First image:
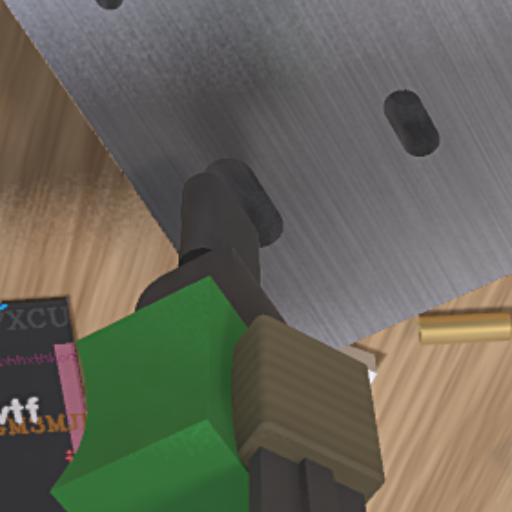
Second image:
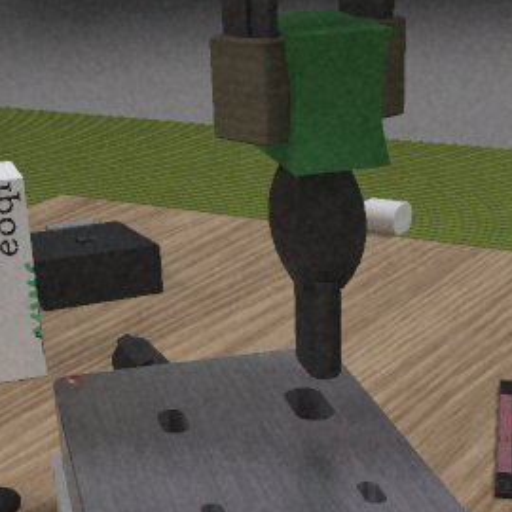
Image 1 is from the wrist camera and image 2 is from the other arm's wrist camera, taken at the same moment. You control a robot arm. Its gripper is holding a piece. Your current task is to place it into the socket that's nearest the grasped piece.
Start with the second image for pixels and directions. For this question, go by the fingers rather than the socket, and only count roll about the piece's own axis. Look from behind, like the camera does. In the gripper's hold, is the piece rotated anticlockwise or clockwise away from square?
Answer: It's rotated clockwise by 28 degrees.
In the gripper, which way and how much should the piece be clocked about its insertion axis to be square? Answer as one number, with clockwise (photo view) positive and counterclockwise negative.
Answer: -28°
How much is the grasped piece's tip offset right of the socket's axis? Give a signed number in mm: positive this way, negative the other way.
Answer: 2.2
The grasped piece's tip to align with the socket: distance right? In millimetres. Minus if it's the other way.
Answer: -2.2
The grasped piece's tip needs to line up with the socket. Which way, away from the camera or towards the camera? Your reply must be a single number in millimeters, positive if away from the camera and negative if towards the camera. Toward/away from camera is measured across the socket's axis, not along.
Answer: 6.4
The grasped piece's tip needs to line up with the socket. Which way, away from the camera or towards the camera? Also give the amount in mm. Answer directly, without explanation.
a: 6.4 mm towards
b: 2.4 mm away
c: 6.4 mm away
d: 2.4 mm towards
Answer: c
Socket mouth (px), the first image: (243,203)
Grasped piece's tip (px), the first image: (221,212)
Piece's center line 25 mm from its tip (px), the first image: (220,306)
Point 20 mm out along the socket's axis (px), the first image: (244,270)
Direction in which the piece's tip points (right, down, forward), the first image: [0.00, -0.45, 0.89]
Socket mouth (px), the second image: (308,403)
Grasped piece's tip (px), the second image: (318,366)
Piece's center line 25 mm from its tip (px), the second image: (316,256)
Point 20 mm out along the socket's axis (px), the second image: (307,321)
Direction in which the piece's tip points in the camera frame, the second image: [0.05, 0.89, 0.46]
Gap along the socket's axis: 11.9 mm
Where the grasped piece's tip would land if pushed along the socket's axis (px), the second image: (318,414)
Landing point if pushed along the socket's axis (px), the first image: (221,175)
